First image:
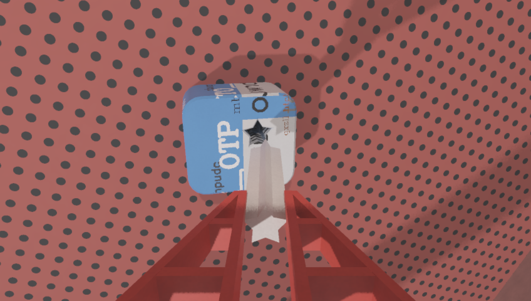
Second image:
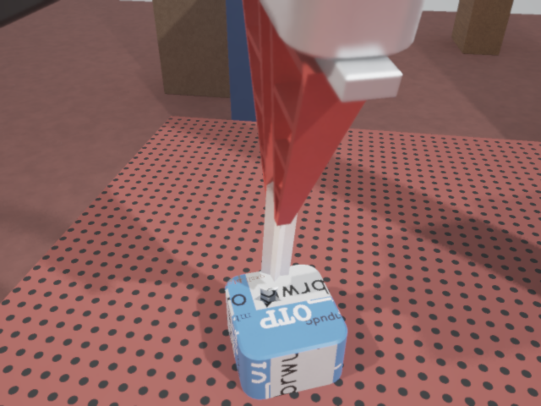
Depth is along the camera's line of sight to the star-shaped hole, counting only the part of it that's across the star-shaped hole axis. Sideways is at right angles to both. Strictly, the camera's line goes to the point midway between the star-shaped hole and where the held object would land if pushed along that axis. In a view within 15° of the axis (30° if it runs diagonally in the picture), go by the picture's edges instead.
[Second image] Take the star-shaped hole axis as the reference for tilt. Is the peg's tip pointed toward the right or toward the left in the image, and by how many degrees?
Toward the left, 3.0°
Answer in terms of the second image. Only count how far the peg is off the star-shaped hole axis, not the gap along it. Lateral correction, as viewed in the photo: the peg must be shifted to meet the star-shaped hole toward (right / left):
Left
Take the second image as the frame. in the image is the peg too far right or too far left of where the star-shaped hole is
too far right
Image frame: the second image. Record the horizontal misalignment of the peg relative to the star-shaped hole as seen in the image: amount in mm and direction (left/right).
3.6 mm right
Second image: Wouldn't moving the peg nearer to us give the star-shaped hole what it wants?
Yes
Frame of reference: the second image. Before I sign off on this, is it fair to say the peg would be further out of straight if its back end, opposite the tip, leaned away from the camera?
No
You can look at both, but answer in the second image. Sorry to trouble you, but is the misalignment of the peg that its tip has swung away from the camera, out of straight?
Yes
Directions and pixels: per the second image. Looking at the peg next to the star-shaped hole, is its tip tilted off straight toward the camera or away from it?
Its tip is tilted off away from the camera.
